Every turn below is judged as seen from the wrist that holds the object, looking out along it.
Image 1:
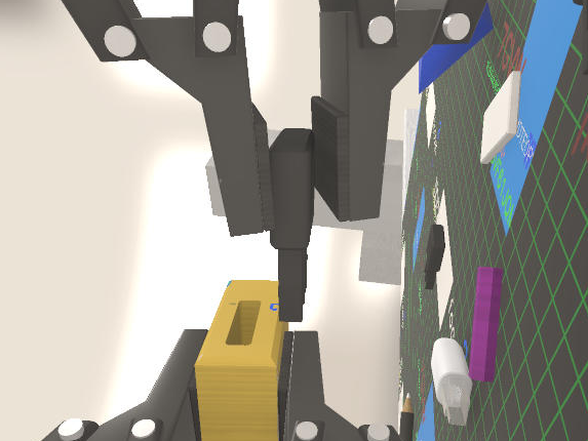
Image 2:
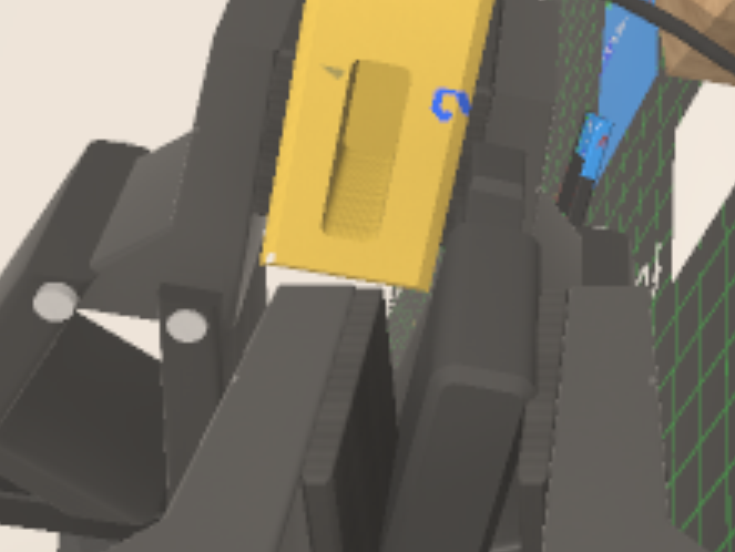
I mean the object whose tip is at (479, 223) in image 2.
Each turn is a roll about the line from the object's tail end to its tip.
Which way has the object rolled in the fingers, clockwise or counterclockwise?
Clockwise
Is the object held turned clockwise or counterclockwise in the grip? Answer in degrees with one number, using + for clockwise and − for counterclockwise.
+16
